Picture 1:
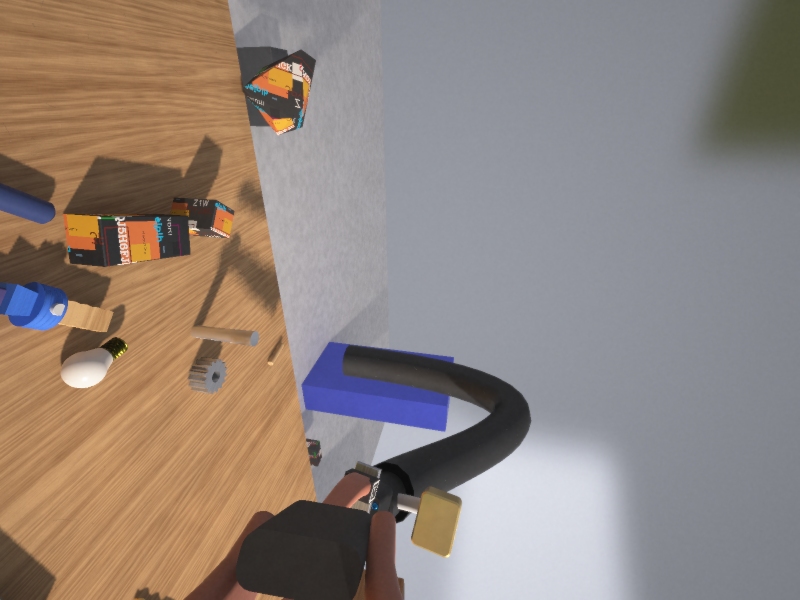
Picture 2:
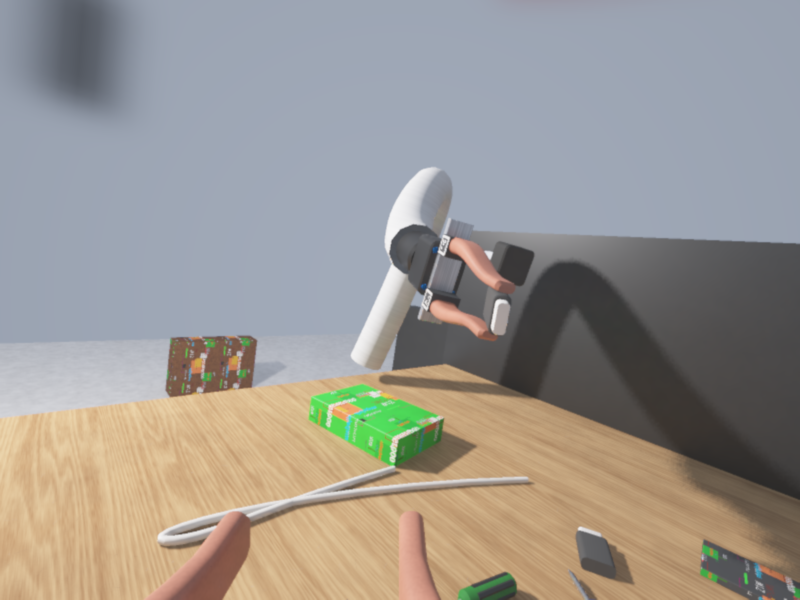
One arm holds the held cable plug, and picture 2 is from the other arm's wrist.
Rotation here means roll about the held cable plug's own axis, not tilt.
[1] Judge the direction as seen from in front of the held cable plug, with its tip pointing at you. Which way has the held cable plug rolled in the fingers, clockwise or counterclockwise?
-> Counterclockwise
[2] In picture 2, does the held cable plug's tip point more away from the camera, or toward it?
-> Toward
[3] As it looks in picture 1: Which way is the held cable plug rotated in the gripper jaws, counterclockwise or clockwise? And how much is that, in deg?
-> Clockwise, 9 degrees
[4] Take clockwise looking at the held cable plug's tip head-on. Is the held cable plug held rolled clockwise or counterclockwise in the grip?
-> Counterclockwise
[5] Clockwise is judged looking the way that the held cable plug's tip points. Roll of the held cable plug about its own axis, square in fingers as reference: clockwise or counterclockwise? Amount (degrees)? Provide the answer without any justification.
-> Clockwise, 9 degrees
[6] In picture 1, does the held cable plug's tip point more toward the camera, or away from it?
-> Away
